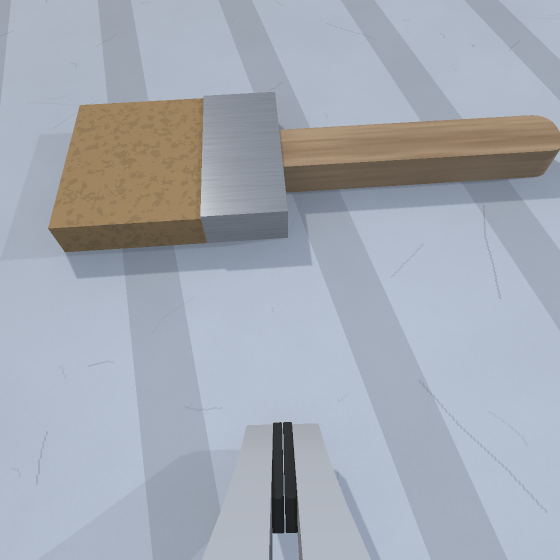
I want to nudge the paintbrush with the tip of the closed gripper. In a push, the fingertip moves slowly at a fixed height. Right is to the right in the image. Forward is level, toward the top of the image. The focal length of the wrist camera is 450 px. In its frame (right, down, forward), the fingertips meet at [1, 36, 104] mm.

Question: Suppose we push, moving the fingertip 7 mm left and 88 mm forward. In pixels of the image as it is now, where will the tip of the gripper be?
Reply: [260, 167]

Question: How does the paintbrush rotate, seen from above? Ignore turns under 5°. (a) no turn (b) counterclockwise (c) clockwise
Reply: a

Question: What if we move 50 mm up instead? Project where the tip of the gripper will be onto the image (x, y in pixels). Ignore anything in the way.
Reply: [280, 349]

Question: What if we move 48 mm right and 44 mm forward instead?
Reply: [450, 275]
